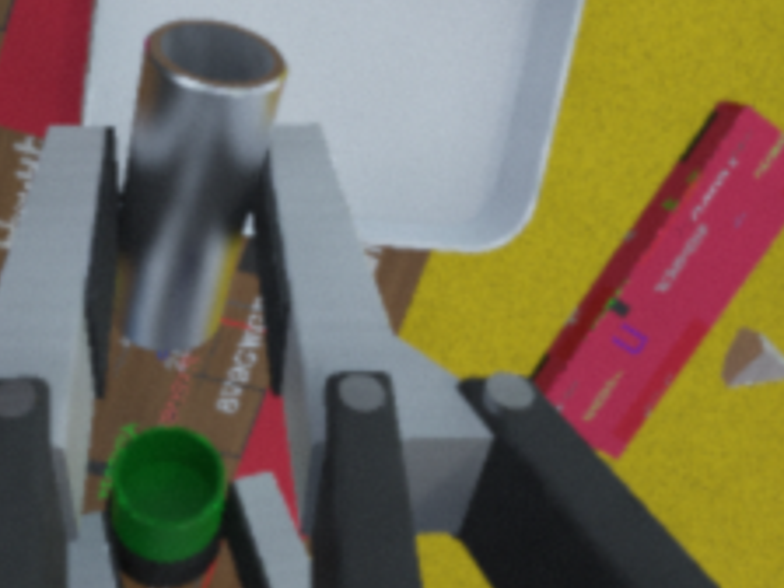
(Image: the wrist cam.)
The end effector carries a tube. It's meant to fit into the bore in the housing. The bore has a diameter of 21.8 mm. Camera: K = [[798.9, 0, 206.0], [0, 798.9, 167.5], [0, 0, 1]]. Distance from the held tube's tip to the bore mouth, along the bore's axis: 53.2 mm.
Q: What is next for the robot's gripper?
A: Tilt the tube's rear end 5.4 degrees left, pivoting on its tip. Shift the tube 0.004 m right and 0.002 m away from the camera. Then guide it straight in.
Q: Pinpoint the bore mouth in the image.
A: (169, 473)
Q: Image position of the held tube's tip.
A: (163, 306)
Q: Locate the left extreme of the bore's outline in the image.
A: (119, 469)
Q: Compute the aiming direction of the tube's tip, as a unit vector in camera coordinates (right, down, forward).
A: [-0.18, 0.79, 0.59]
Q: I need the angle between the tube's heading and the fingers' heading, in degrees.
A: 89.3 degrees
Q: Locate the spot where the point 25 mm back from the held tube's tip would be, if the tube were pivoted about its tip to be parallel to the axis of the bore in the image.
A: (171, 194)
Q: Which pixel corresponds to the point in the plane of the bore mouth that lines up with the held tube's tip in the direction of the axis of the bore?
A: (150, 479)
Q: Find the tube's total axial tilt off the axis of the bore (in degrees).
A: 5.4 degrees
